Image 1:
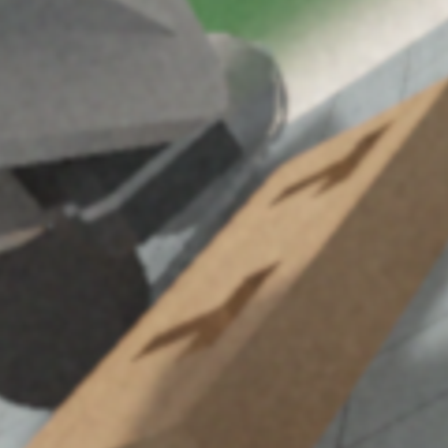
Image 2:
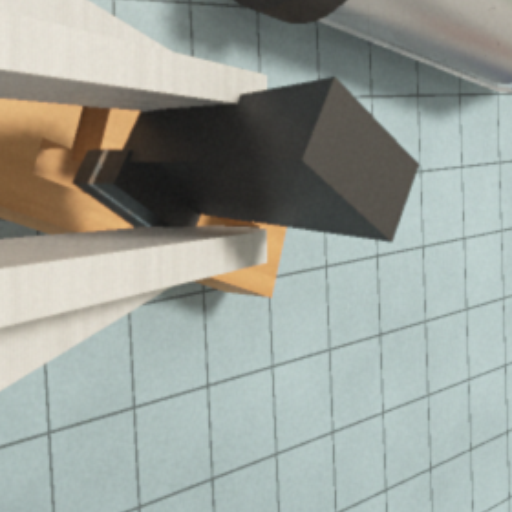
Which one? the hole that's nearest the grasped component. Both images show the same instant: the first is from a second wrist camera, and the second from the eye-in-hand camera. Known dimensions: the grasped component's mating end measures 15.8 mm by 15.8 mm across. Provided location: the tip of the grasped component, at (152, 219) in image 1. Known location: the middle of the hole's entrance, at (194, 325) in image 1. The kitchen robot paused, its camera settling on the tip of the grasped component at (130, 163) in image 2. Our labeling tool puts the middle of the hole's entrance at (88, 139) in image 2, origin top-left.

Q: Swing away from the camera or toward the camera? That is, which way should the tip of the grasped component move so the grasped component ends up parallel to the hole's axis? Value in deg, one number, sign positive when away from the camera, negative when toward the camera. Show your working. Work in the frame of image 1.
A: If it were straight, the grasped component would be seen about 82° from end-on
It's seen about 82° from end-on
Its tail end leans 82 - 82 = 0°
Final answer: 0
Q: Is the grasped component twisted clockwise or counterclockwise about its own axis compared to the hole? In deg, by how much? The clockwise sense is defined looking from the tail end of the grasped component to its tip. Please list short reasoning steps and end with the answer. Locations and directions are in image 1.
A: Across its tip, its midline runs from (103, 263) to (198, 177)
Matched to the hole, that would run from (113, 258) to (187, 183)
So it's rolled about 13° clockwise
Final answer: Clockwise, 13 deg
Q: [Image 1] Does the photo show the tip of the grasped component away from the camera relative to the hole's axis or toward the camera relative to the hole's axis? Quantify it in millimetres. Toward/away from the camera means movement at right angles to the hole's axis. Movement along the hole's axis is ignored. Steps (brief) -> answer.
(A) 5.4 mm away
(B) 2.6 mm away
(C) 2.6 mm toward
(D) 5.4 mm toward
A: Image 1: tip at (152, 219), hole at (194, 325)
Image 2: tip at (130, 163), hole at (88, 139)
Let g be the gap along the axis, d the offset away from image 1's camera, and s the offset to the right in image 1
s ≈ 2.8 mm
In image 1 it looks 10.7 mm out along the axis: 0.98 g + 0.22 d = 10.7
In image 2 it looks 5.8 mm out along the axis: 0.6 g + 0.74 d + 0.3 s = 5.8
Solving: g = 11.5 mm, d = -2.6 mm
Final answer: C
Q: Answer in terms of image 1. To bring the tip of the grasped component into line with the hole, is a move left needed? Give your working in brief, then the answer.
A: Tip at (152, 219), hole at (194, 325)
Gap along the axis ≈ 11.6 mm
Pushed straight in, it lands at (220, 313)
Its miss has a component of 28.7 px right
Scale that way ≈ 10.1 px/mm
Offset = 28.7 / 10.1 = 2.8 mm
Final answer: Yes
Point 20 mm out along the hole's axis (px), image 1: (76, 164)
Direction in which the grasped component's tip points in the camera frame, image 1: [0.58, 0.81, 0.09]
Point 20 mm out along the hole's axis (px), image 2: (175, 136)
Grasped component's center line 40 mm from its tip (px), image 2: (346, 162)
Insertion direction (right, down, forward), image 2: [-0.72, -0.01, 0.69]
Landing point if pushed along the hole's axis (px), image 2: (81, 163)
